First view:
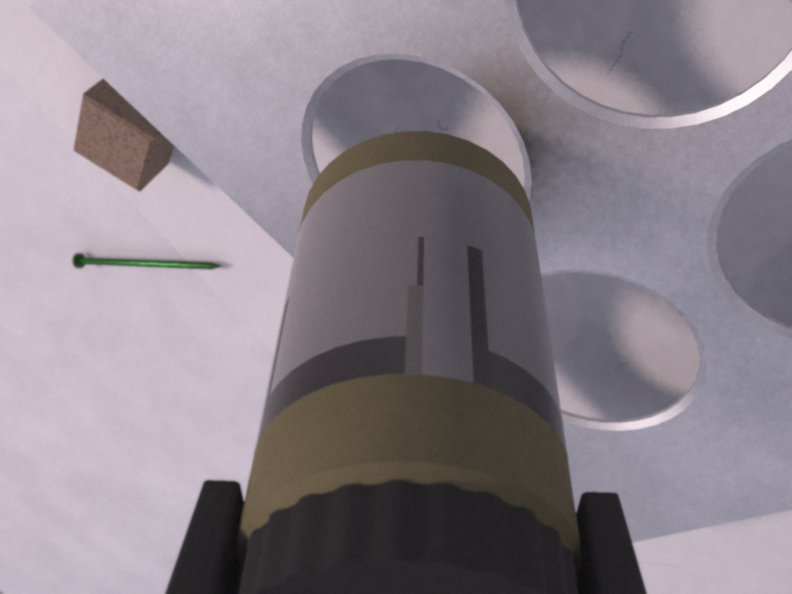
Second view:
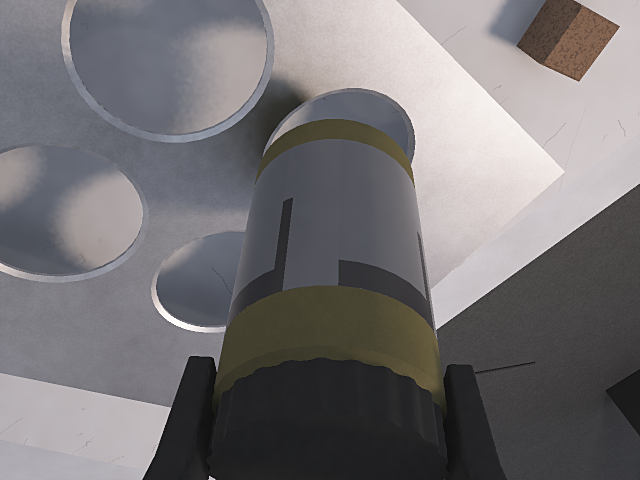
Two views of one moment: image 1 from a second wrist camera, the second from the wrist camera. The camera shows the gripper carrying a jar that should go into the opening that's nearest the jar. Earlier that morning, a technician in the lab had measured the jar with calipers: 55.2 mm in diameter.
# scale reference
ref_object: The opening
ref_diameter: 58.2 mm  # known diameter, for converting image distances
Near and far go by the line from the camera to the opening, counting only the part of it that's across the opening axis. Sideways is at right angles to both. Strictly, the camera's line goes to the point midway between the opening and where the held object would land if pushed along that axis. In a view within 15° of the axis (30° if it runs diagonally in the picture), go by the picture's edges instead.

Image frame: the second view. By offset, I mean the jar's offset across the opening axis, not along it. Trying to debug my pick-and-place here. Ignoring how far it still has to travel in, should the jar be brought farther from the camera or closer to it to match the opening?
Farther
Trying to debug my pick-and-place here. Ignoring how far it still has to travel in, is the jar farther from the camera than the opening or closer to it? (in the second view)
Closer
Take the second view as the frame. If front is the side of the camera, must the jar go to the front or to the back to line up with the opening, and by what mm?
To the back, 6.6 mm.
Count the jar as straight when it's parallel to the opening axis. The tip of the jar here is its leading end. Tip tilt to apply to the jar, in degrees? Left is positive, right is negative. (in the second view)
+17°
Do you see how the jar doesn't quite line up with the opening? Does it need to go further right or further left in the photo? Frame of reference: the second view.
It needs to go further right.
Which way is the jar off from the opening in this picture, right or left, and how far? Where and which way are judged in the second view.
Left, 5.3 mm
